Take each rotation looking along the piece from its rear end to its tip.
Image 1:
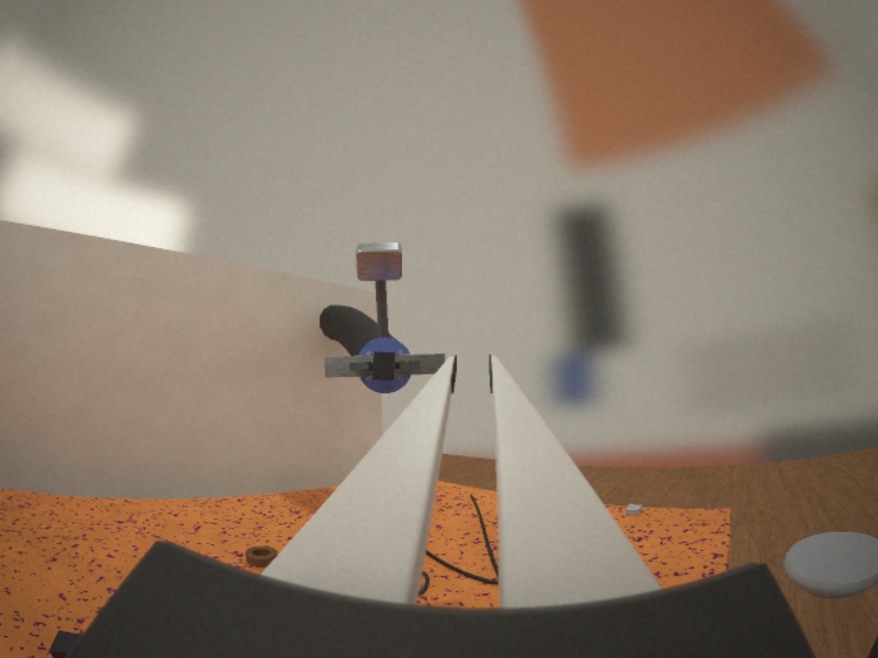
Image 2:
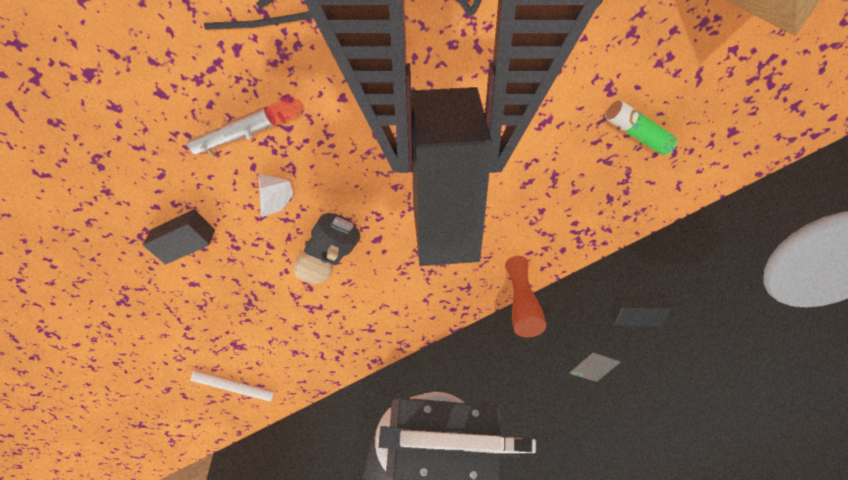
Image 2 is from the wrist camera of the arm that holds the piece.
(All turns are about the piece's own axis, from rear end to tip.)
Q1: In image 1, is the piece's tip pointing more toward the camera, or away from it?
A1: toward

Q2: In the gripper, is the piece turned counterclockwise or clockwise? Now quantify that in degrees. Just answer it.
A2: counterclockwise, 5 deg
